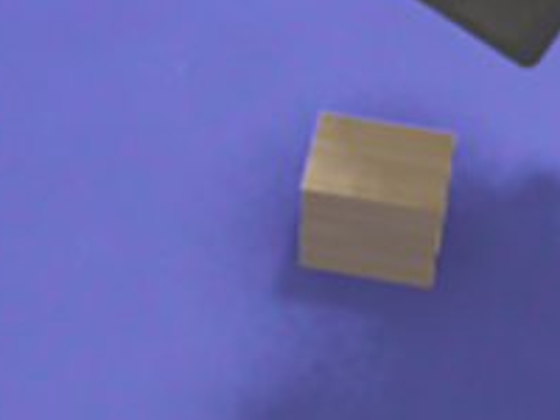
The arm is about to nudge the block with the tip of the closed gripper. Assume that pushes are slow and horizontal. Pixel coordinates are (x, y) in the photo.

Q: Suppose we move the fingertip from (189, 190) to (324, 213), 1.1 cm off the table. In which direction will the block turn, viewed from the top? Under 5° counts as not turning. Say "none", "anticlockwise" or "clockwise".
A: none
